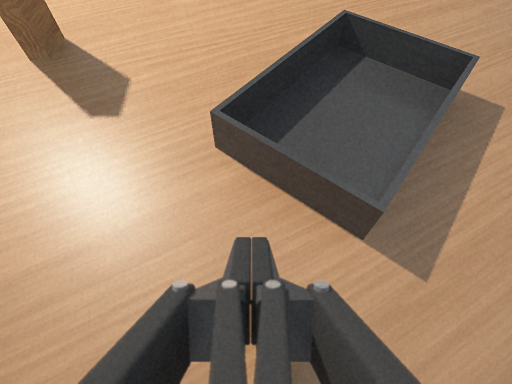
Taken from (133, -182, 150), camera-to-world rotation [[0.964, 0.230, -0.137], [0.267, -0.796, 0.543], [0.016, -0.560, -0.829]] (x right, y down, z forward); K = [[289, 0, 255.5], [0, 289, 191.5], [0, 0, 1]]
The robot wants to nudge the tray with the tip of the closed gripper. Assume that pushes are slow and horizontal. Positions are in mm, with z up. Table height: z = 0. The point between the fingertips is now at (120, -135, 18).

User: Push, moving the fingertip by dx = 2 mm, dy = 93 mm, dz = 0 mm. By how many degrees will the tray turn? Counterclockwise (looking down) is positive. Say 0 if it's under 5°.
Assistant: -10
